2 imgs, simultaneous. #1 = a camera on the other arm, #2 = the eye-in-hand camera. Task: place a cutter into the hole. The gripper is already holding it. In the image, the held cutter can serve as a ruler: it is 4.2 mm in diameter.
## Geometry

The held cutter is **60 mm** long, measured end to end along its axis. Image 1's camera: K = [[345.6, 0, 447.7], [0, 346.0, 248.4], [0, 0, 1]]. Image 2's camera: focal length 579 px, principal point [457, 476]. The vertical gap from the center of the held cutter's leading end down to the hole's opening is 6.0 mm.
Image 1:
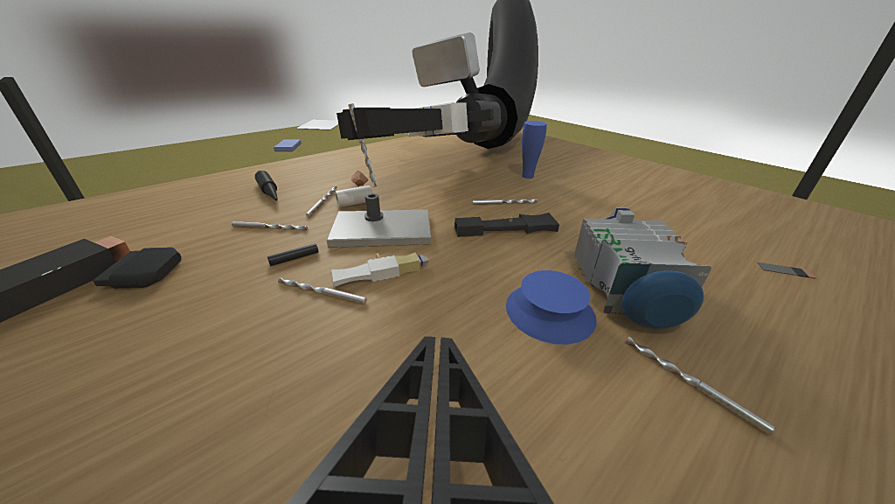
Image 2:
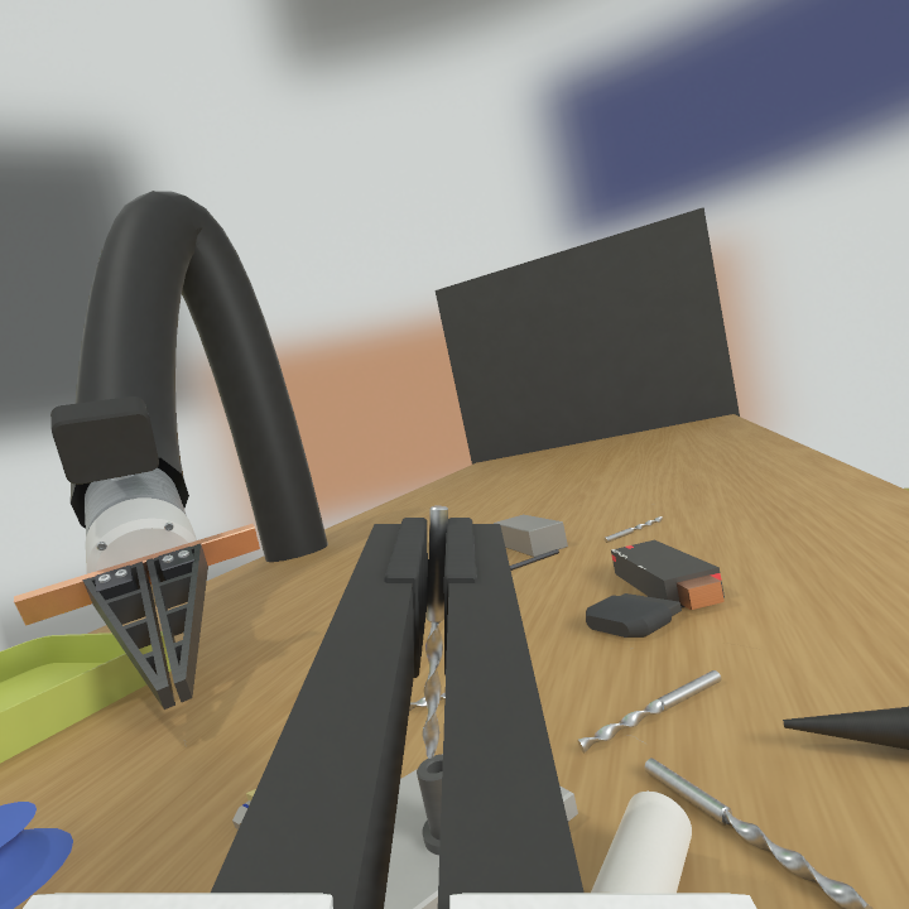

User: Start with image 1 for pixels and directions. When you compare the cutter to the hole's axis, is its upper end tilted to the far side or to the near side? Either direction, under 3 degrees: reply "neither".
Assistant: far side

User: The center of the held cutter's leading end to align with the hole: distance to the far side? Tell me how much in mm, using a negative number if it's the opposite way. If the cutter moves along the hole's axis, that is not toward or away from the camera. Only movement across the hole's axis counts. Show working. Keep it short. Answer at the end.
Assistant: Image 1: bottom at [375, 186], hole at [371, 195]
Image 2: bottom at [430, 753], hole at [436, 765]
Let g be the gap along the axis, d the offset away from image 1's camera, and s the offset to the right in image 1
s ≈ 3.2 mm
In image 1 it looks 6.8 mm out along the axis: 0.92 g + 0.39 d = 6.8
In image 2 it looks 3.0 mm out along the axis: 0.86 g - 0.42 d - 0.27 s = 3.0
Solving: g = 6.0 mm, d = 3.2 mm
Final answer: -3.2

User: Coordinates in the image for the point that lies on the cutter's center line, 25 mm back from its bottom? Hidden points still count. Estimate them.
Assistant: [365, 154]

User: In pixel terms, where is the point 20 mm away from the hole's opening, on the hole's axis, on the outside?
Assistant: [369, 170]

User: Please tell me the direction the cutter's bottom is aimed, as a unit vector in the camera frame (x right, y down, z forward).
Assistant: [0.20, 0.89, 0.41]

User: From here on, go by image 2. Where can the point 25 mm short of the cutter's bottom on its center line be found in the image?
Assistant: [433, 653]

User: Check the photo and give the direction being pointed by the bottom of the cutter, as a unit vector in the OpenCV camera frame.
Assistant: [-0.04, 0.99, 0.09]

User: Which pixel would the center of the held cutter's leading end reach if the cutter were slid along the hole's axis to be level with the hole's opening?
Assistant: [435, 776]

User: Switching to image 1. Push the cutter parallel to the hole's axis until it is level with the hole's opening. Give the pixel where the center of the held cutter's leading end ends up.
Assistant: [375, 194]

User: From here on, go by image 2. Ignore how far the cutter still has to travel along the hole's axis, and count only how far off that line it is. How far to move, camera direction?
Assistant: 4.4 mm away from the camera.

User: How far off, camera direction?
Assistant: 4.4 mm too close to the camera.
